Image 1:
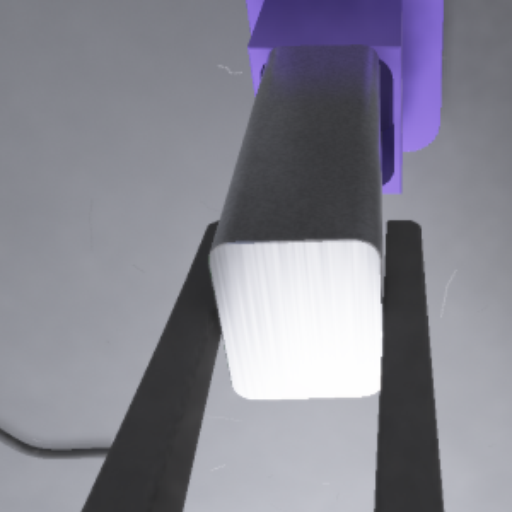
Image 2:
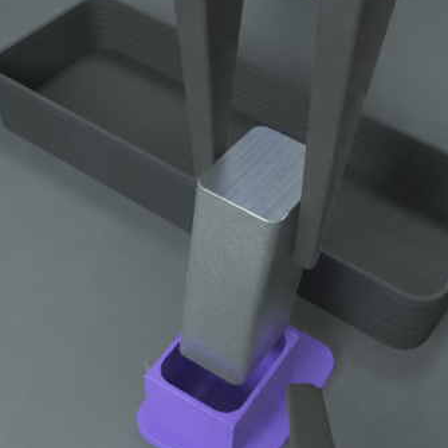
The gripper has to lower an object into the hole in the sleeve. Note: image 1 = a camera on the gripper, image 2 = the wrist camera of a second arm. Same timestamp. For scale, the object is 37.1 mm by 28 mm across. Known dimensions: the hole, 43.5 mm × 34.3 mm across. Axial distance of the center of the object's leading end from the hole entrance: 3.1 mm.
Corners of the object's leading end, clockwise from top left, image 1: (265, 45), (378, 43), (382, 170), (279, 172)
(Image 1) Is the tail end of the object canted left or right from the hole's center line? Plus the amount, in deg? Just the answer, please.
1.3° right
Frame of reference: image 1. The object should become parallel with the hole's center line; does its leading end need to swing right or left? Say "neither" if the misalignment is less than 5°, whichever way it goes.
neither
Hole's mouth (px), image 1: (330, 126)
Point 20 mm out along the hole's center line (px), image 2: (226, 322)
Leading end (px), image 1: (326, 111)
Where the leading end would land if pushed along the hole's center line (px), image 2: (233, 342)
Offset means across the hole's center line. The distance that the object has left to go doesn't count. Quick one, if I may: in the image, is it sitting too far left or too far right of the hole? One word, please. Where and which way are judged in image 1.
left
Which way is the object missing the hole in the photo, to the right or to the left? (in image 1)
It's missing it to the left.
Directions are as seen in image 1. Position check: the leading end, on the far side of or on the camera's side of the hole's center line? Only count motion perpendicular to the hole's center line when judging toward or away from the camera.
Camera's side
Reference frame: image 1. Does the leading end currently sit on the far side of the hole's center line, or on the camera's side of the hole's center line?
Camera's side
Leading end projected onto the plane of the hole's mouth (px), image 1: (327, 104)
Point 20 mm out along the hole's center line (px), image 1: (323, 171)
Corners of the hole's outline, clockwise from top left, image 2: (217, 296), (293, 336), (231, 420), (152, 373)
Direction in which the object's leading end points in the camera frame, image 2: [-0.11, 0.62, 0.77]
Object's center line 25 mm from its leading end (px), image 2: (242, 292)
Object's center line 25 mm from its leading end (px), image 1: (320, 162)
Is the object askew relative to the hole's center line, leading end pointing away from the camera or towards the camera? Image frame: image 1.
Away
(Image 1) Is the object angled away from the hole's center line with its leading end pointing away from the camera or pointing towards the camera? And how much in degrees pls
4.9° away
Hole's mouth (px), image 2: (224, 354)
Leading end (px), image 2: (233, 337)
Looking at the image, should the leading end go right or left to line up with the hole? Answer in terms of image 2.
Left
